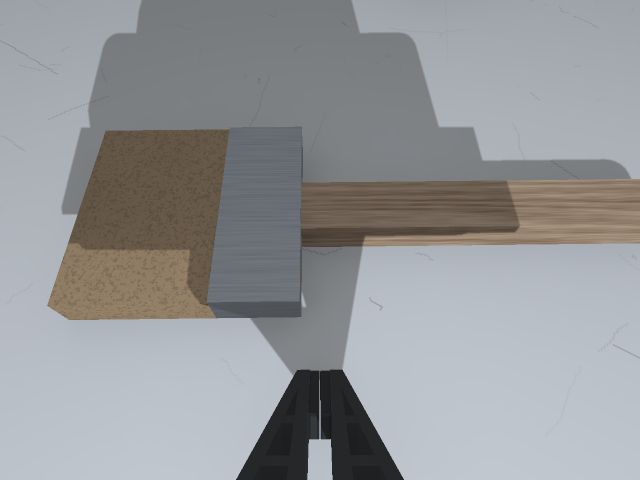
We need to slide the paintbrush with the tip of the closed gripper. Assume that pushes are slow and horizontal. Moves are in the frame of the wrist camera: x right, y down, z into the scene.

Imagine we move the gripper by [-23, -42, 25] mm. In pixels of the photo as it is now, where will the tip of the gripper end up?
[250, 229]

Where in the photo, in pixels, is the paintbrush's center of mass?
[295, 214]

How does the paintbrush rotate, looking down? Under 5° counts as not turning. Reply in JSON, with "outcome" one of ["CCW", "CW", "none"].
{"outcome": "CW"}
